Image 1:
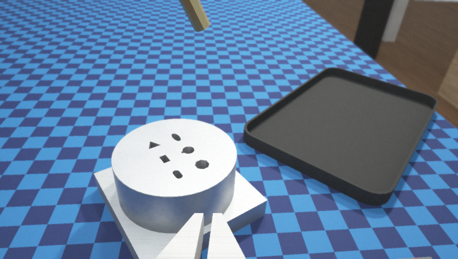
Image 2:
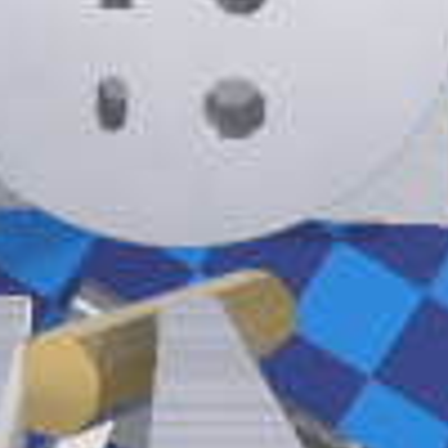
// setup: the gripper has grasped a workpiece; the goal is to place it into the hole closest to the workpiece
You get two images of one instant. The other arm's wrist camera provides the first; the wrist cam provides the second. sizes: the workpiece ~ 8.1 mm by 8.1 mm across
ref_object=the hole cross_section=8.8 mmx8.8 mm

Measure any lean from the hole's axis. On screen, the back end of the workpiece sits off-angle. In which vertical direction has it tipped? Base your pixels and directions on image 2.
Up
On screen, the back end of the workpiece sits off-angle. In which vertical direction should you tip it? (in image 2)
Down
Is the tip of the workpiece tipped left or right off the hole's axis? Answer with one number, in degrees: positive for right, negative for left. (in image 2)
24
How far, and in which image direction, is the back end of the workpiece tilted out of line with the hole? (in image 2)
24° to the left
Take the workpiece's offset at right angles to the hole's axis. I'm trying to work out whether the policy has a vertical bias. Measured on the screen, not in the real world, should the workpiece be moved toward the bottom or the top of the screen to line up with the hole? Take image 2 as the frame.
Bottom
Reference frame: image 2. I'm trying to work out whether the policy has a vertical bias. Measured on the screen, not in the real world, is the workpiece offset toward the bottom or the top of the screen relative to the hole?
Top
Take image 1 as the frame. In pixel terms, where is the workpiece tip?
[202, 27]
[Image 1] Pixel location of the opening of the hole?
[202, 164]
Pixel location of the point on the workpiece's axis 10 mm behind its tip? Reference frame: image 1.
[193, 9]
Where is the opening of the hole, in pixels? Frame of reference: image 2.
[234, 109]
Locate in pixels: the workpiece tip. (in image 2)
[256, 311]
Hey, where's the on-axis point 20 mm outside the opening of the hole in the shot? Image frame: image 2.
[236, 144]
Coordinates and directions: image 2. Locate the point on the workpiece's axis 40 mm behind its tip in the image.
[72, 379]
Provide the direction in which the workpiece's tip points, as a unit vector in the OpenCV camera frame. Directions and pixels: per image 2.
[0.40, 0.10, 0.91]
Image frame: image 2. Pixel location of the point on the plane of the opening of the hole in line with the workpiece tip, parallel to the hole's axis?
[242, 102]
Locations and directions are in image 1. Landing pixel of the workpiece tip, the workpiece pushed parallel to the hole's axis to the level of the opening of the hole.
[202, 162]
